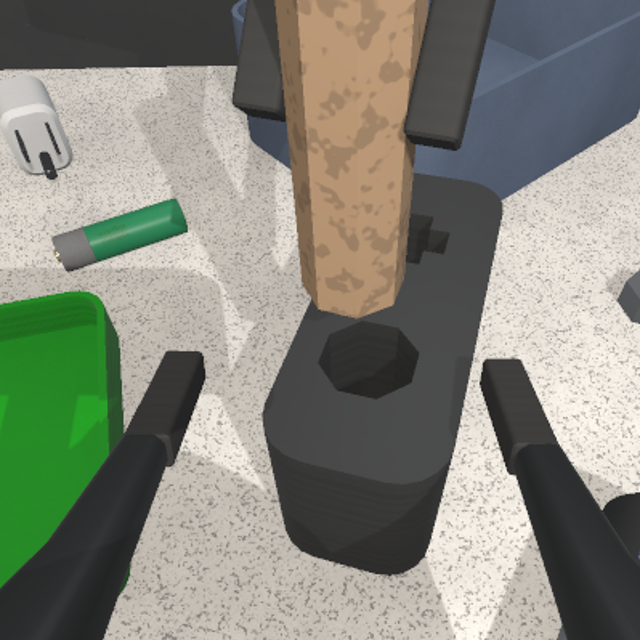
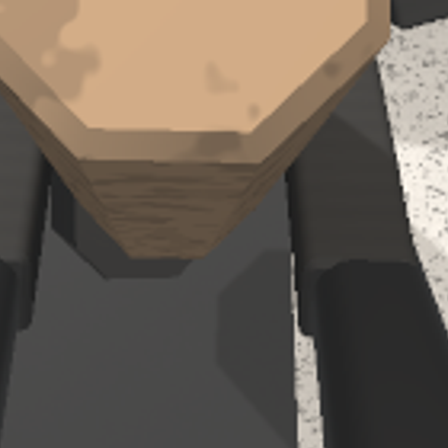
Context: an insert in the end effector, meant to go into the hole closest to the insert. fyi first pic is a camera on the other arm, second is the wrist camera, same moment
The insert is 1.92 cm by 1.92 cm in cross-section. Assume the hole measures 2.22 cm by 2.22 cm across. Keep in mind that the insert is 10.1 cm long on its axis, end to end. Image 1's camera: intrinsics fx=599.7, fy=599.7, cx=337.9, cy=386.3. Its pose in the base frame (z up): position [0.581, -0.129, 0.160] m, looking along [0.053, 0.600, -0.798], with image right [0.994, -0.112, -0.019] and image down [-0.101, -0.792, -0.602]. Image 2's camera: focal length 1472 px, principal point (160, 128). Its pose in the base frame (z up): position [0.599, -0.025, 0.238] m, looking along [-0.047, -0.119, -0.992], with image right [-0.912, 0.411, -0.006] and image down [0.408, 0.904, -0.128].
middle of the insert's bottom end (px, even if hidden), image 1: (353, 285)
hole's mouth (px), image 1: (368, 358)
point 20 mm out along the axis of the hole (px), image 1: (371, 296)
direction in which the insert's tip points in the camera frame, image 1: [0.02, 0.60, 0.80]
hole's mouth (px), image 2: (138, 190)
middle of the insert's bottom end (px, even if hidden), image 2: (168, 171)
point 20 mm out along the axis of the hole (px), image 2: (134, 174)
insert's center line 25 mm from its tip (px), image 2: (169, 145)
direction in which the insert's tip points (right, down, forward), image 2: [0.00, 0.13, 0.99]
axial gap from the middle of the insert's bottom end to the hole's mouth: 22.0 mm
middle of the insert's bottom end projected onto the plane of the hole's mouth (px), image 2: (168, 189)
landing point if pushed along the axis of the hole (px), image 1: (353, 354)

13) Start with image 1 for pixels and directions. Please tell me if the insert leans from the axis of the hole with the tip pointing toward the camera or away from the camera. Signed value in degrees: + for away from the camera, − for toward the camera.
0

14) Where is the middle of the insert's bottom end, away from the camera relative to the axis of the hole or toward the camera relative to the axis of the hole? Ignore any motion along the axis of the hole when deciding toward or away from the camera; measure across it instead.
away

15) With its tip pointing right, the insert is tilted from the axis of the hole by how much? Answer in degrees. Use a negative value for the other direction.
0

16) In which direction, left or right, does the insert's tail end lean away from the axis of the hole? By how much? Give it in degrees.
0°
